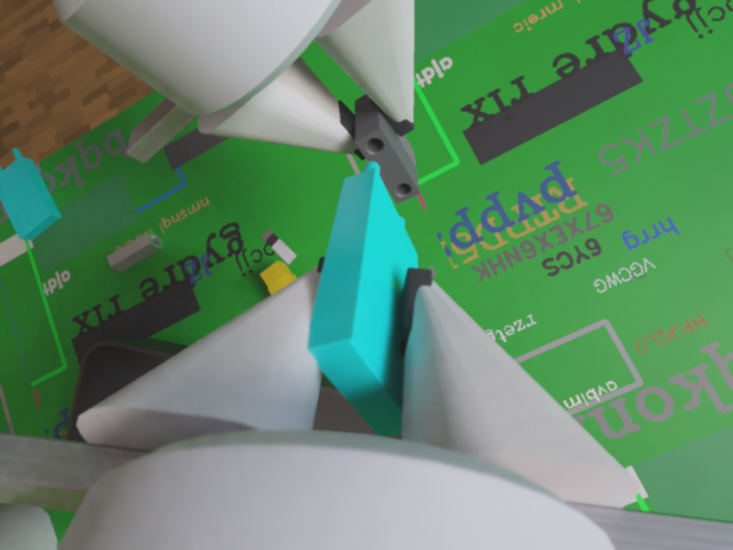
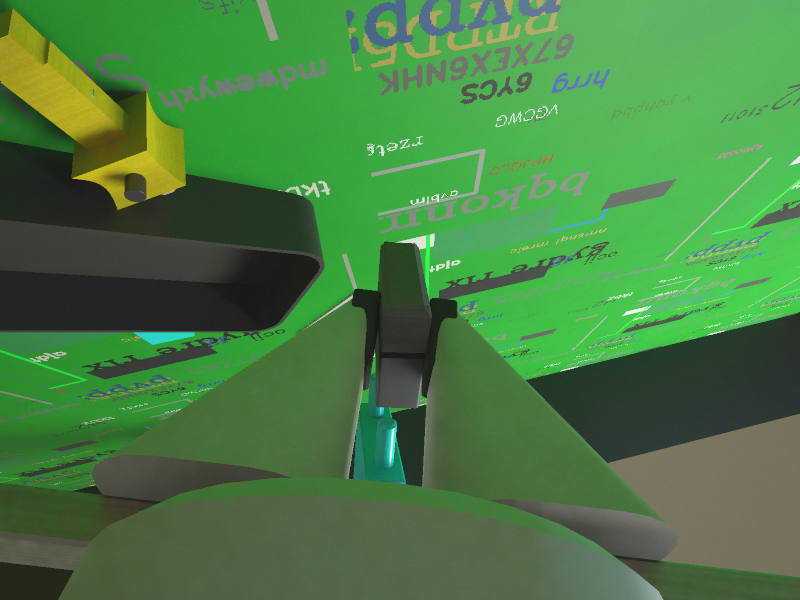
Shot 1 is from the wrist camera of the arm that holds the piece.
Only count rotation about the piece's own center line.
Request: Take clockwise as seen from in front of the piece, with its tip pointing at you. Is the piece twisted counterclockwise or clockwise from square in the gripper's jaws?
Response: clockwise
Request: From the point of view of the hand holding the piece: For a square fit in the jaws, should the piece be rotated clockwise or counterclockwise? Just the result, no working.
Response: clockwise
